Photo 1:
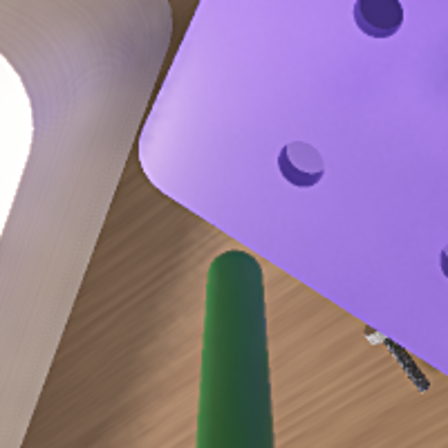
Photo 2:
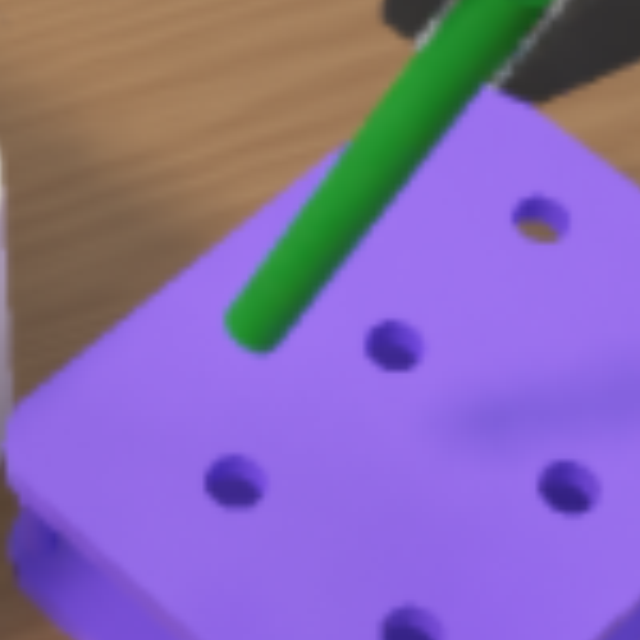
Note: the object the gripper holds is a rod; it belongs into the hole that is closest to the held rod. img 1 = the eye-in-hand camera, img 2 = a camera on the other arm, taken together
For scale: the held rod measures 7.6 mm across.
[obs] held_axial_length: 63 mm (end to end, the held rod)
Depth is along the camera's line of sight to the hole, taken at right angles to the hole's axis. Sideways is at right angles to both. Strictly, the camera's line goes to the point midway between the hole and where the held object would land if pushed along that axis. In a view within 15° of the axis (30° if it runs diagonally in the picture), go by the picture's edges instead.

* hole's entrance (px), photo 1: (300, 164)
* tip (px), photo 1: (235, 277)
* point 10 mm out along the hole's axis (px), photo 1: (285, 191)
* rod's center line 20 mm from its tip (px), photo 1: (235, 364)
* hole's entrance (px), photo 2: (236, 482)
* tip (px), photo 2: (253, 326)
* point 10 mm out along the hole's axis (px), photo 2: (240, 442)
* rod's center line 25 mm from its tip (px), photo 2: (347, 204)
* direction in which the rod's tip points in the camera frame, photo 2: [-0.38, 0.46, 0.80]
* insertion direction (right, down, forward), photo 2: [-0.04, 0.50, 0.87]
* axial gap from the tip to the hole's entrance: 35 mm
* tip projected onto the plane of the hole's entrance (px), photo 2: (236, 481)
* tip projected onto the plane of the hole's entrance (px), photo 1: (300, 163)
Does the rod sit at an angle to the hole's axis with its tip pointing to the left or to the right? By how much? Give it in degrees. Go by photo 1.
13° left
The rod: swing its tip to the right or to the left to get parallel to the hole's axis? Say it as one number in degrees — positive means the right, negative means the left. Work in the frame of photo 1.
+13
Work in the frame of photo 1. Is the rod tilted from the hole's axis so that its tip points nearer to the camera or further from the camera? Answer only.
further
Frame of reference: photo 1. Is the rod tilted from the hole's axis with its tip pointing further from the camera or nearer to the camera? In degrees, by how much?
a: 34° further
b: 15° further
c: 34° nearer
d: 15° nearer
b
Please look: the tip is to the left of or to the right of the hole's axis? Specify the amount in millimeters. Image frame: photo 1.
0 mm
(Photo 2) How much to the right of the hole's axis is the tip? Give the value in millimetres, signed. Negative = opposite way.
0
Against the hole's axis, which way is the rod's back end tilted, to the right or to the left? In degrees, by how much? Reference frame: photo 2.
20° right
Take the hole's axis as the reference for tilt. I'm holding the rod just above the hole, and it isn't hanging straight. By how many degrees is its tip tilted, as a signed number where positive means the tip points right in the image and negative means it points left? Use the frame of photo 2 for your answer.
-20°
